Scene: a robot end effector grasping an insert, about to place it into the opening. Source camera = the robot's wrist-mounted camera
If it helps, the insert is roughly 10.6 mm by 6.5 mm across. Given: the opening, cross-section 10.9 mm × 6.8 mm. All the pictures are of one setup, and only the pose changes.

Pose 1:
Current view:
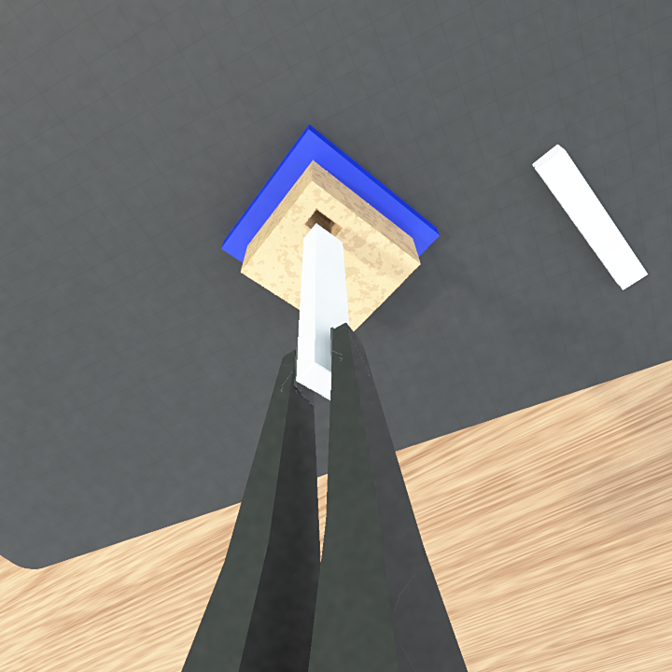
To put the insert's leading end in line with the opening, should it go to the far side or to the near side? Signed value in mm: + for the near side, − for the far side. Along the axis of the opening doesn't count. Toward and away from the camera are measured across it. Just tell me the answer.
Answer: -0.1

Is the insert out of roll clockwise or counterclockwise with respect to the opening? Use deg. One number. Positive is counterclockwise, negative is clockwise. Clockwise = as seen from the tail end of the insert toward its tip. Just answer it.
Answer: 0

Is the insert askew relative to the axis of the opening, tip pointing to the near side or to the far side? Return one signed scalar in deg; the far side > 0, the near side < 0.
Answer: 0

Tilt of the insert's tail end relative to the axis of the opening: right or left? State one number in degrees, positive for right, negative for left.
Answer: 0

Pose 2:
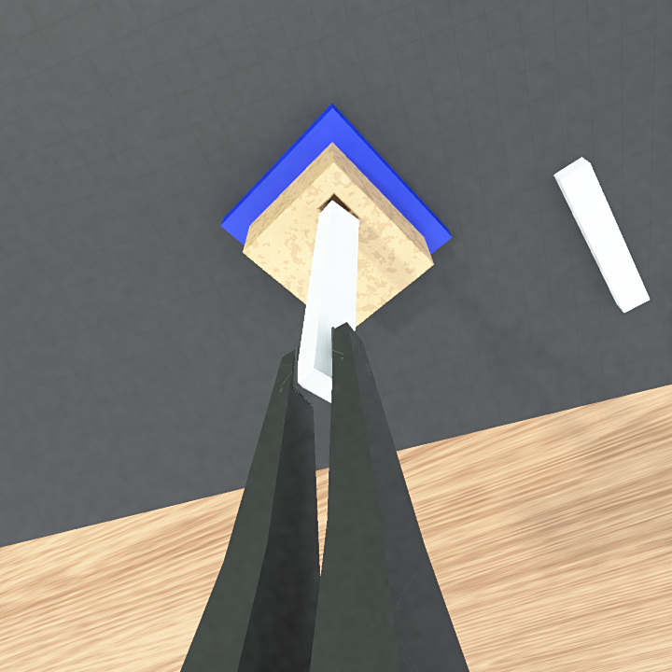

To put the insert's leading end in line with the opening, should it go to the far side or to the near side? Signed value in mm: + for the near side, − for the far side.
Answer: 0.0

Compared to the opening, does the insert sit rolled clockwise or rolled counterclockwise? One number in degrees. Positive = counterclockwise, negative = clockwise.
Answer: 7

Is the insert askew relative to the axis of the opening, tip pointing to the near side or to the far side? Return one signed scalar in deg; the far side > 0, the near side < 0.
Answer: -7

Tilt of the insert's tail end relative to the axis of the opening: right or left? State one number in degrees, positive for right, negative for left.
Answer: -5

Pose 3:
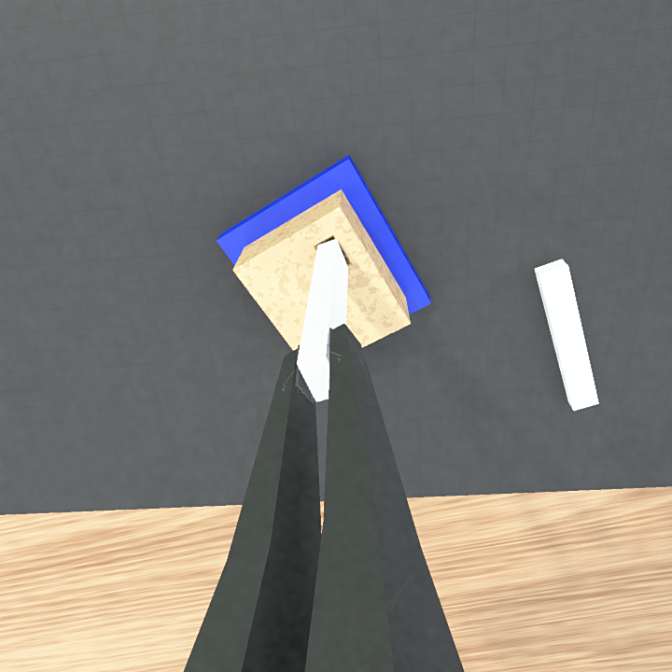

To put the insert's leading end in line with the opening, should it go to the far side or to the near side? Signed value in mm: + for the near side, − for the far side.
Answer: 0.0

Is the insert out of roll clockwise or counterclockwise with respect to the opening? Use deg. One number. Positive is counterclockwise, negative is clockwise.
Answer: -11

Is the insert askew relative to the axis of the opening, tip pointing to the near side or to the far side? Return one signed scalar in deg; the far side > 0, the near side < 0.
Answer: 0

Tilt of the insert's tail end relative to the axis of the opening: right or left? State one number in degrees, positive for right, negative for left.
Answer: 0

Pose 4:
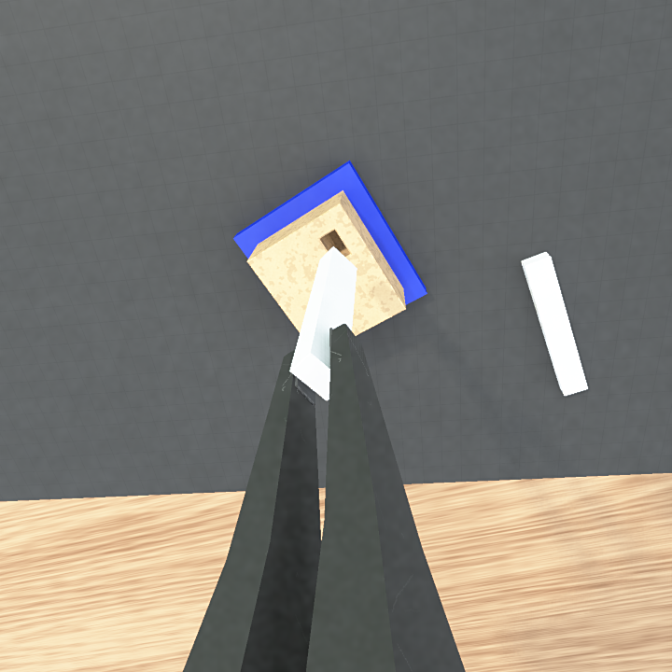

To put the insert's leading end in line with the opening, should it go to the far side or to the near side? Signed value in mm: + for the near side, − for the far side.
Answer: -2.5

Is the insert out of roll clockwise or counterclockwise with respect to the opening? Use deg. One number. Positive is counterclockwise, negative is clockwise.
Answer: 14

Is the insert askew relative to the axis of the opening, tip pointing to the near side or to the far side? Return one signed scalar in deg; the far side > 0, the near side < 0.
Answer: 0

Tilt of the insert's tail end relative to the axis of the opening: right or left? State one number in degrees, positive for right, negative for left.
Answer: 0

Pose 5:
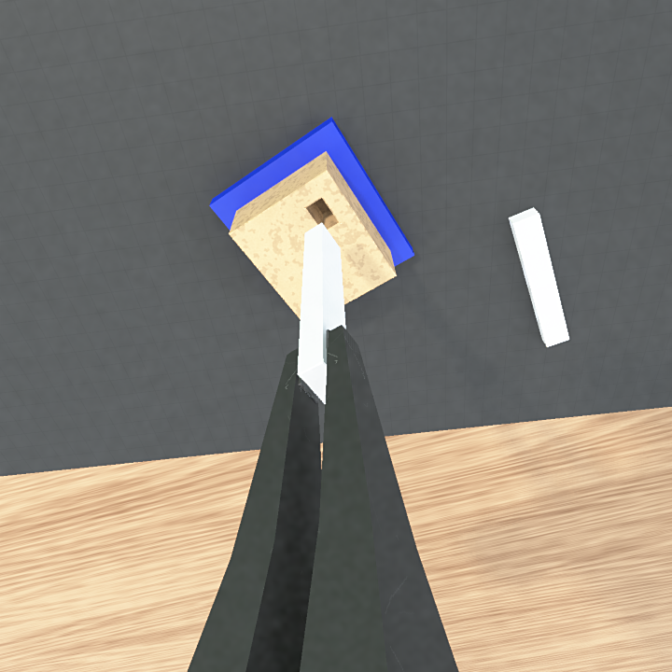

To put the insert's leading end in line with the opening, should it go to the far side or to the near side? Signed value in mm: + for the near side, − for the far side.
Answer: 0.0

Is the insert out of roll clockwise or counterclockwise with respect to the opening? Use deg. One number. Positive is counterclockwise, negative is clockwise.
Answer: 0

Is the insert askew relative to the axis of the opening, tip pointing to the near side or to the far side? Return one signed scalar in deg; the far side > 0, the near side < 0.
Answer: 0

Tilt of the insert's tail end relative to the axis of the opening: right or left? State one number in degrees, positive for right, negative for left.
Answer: 0

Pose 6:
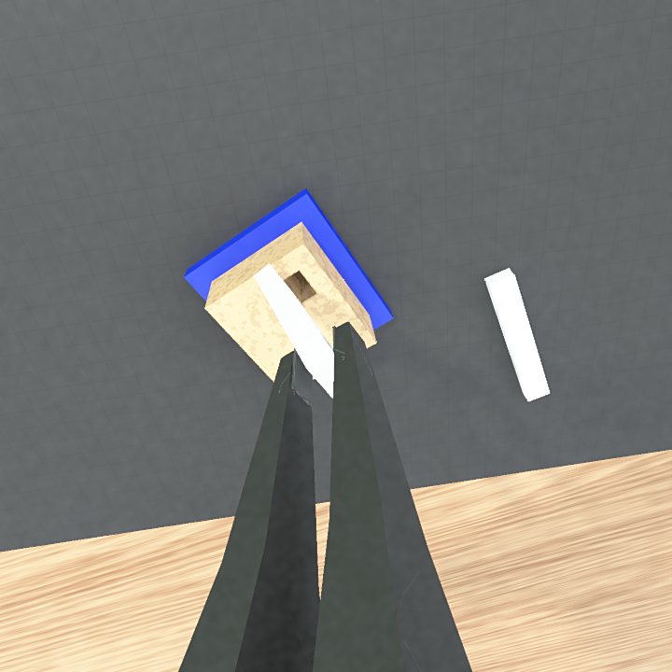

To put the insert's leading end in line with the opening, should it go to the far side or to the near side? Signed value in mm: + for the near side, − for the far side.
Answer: -5.6

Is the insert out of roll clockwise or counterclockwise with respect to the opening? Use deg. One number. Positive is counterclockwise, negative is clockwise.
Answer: 0

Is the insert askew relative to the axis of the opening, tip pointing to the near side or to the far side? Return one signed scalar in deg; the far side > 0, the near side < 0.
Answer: 9

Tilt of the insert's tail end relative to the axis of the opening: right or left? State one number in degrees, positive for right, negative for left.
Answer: 12

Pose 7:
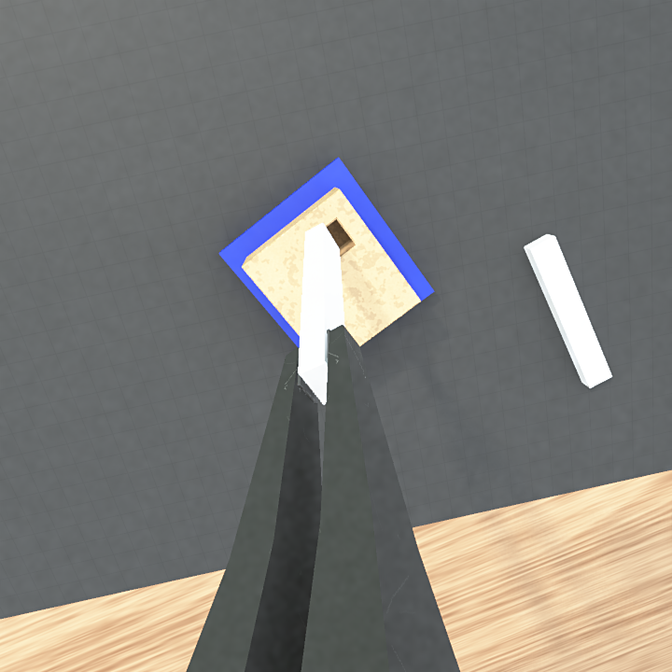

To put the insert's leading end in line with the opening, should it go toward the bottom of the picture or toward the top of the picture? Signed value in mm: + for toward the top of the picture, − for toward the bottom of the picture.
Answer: -0.6

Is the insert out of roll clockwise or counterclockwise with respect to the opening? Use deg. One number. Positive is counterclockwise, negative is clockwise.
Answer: -7

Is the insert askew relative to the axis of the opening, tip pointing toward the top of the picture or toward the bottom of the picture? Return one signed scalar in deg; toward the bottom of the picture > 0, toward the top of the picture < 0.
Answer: -18

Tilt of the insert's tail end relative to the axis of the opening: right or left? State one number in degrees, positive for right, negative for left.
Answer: -3

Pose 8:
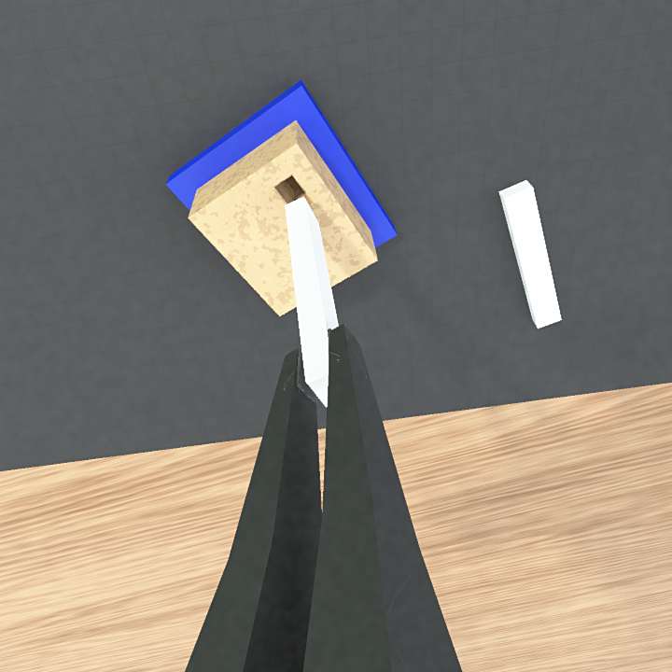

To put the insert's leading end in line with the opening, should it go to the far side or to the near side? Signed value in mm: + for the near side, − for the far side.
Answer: 3.7

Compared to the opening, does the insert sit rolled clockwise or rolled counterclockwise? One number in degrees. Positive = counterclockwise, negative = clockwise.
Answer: -9

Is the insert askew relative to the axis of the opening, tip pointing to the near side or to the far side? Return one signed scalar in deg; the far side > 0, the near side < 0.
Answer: -6

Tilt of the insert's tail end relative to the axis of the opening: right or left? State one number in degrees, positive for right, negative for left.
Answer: 4
